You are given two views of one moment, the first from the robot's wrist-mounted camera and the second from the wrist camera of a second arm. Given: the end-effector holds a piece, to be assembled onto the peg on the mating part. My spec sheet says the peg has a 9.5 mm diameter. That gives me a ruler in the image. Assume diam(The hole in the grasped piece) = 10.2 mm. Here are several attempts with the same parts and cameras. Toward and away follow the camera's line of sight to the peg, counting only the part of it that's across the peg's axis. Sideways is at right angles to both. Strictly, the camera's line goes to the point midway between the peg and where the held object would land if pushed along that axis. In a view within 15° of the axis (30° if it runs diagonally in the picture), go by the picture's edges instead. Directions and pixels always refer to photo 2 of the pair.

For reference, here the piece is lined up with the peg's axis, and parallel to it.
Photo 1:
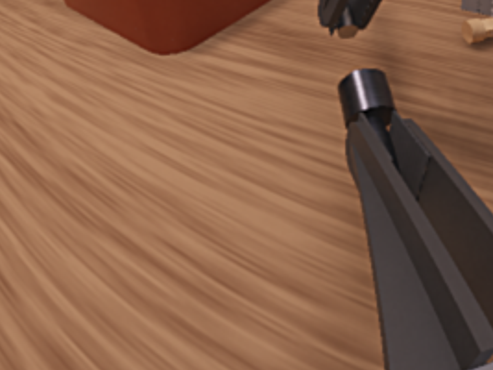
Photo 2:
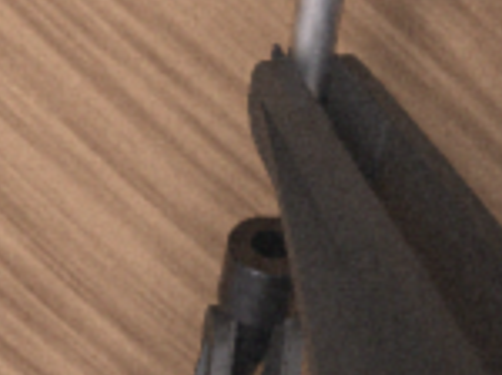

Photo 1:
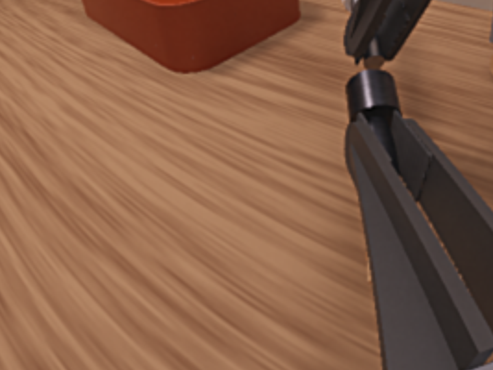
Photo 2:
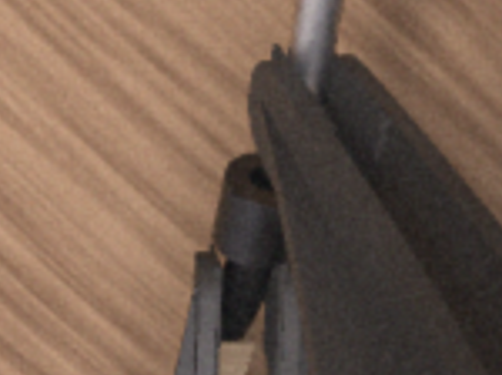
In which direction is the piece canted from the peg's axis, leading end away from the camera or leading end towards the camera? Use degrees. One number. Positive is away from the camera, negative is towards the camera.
2

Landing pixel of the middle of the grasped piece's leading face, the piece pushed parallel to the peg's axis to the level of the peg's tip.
[278, 140]

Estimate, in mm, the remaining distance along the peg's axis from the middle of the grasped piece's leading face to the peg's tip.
10.2 mm

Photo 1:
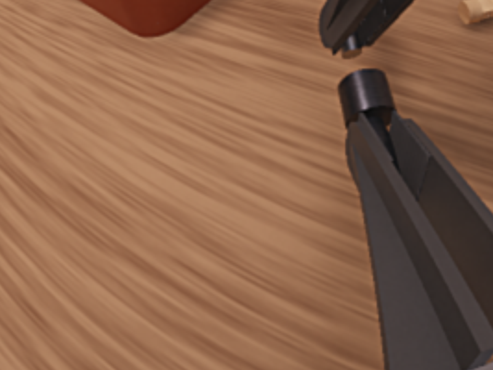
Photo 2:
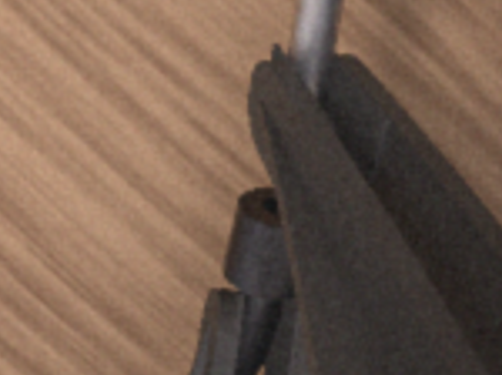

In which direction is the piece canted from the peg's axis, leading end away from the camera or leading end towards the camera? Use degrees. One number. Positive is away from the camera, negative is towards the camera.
14

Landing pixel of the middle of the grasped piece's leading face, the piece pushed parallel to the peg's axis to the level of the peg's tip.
[296, 153]

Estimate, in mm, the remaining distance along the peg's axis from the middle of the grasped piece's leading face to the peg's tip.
14.7 mm

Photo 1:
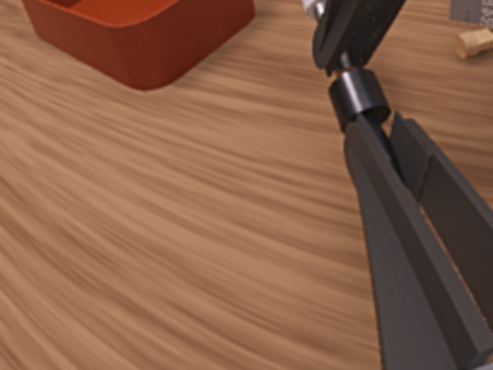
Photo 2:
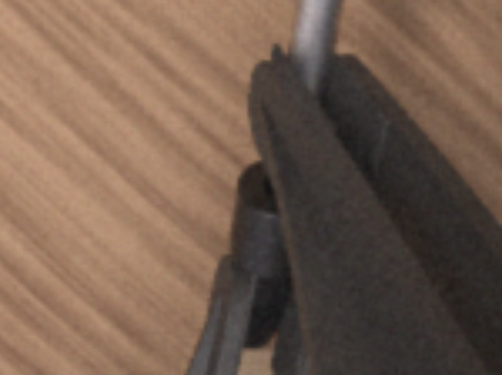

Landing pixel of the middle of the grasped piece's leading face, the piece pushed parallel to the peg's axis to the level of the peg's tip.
[292, 156]

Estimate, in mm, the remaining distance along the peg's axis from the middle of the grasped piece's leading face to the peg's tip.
7.7 mm
